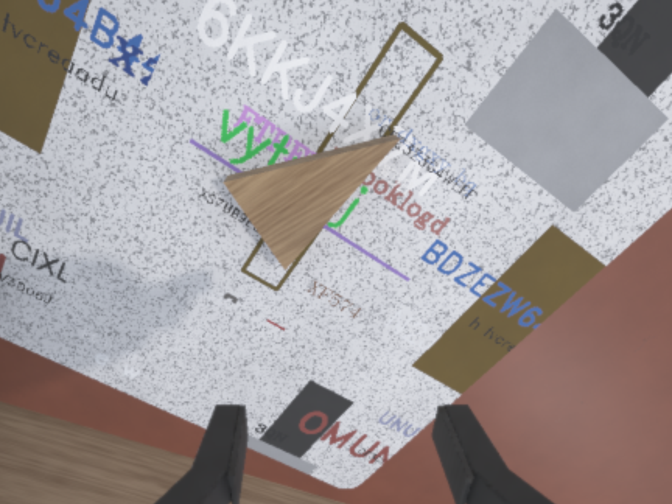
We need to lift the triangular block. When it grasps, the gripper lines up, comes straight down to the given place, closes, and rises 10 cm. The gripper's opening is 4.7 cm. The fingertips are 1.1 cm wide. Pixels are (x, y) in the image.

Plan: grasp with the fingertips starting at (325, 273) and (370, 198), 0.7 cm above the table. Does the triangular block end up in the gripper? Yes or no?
No
